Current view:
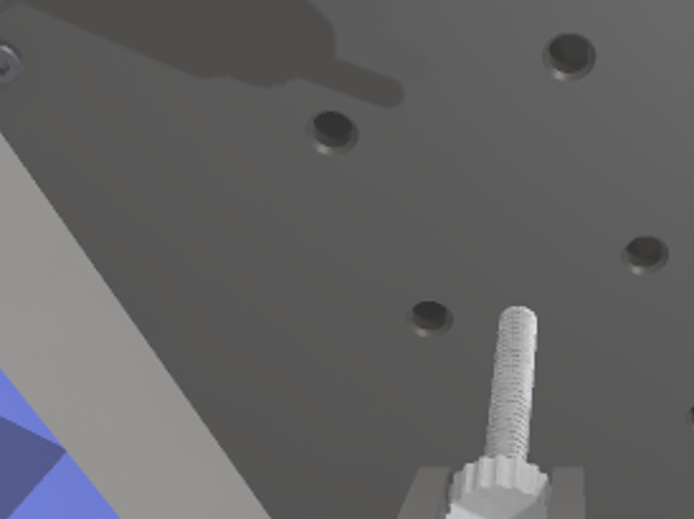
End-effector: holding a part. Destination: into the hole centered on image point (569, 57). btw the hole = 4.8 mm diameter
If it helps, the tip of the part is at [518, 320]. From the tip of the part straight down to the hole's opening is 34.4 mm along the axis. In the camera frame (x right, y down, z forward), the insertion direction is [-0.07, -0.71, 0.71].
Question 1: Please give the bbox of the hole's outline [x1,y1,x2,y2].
[547, 37, 590, 76]
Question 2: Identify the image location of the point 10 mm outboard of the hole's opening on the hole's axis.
[572, 103]
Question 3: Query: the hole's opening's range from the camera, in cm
18.6 cm
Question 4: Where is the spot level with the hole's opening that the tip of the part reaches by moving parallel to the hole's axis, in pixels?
[514, 138]
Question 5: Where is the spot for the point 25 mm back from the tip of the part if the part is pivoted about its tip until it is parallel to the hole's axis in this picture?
[522, 491]
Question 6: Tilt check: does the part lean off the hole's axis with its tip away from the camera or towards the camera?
Away
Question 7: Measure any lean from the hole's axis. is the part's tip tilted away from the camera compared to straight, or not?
yes
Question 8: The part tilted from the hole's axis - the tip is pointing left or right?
Right
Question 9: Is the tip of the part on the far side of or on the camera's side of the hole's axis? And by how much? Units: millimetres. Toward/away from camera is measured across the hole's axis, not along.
Far side, 10 mm
